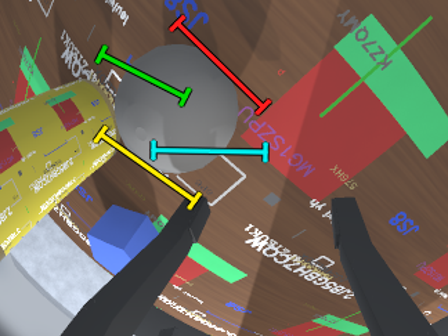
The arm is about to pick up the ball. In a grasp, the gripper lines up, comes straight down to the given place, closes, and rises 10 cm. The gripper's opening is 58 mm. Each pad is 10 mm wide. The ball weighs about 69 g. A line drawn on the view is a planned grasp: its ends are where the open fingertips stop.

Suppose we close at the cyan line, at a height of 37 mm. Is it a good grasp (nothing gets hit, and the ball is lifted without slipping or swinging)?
No
